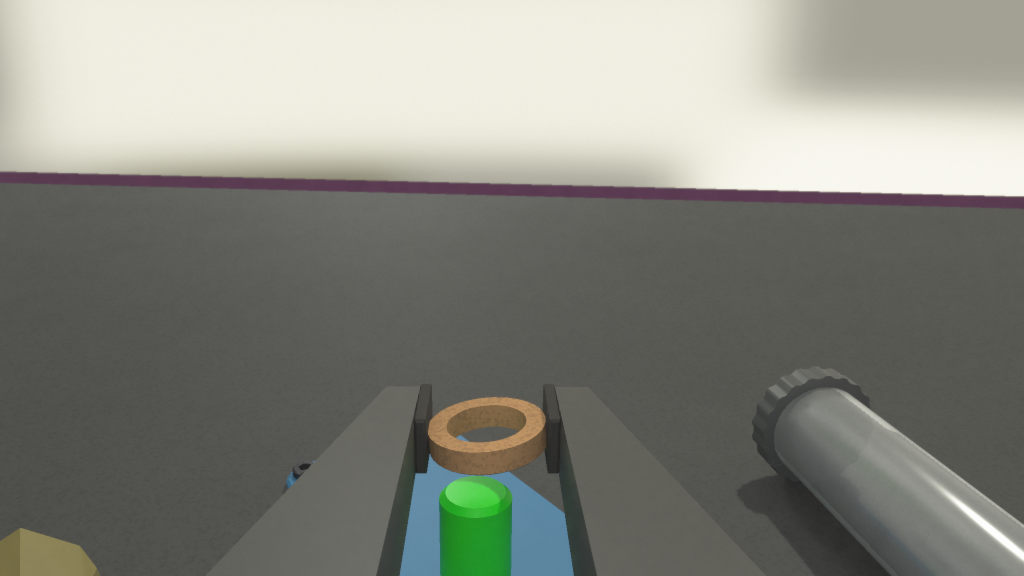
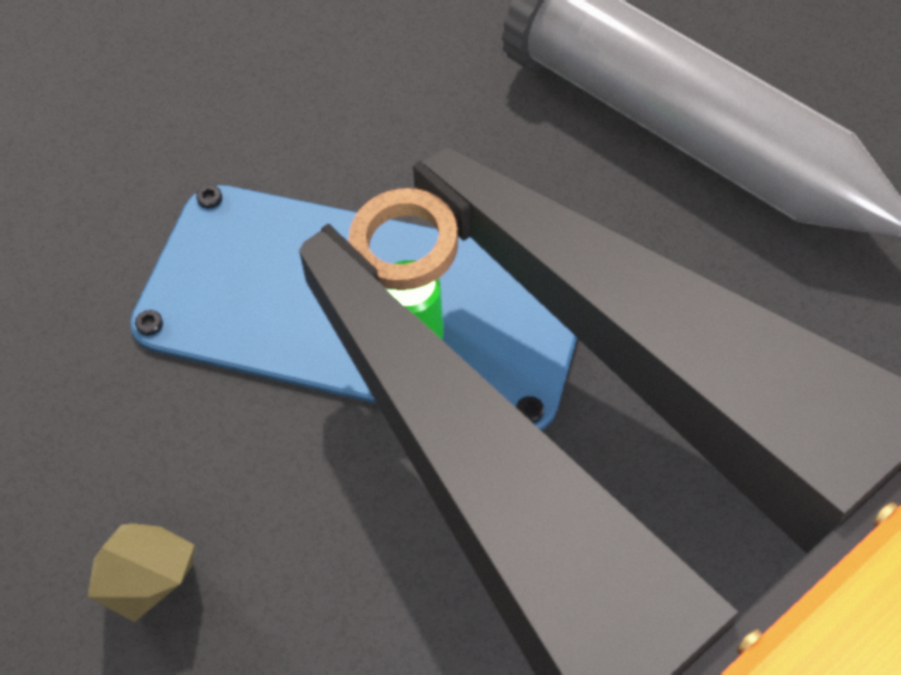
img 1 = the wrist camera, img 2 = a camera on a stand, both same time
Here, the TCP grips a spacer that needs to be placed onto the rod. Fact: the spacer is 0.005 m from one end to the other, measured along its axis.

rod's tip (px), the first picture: [475, 491]
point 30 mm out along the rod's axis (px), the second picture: [398, 195]
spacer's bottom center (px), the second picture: [405, 245]
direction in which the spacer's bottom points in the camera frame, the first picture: [0.08, 0.95, 0.29]
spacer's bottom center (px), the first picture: [488, 445]
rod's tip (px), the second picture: [407, 283]
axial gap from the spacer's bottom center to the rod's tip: 0.008 m
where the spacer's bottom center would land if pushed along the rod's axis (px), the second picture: [407, 268]
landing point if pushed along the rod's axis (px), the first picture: [488, 483]
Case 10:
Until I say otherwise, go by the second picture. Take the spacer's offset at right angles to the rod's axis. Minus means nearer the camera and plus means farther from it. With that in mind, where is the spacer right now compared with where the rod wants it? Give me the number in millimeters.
+4 mm
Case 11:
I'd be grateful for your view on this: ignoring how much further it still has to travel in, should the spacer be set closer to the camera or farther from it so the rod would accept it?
closer
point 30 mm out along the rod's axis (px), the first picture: [475, 345]
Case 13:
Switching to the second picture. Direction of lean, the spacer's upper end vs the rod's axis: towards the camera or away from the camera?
towards
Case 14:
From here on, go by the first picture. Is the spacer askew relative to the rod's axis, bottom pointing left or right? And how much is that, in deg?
right, 5 deg
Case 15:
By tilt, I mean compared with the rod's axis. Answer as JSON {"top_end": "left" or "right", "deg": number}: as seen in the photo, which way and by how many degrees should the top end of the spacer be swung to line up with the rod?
{"top_end": "right", "deg": 5}
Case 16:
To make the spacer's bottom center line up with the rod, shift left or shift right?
left
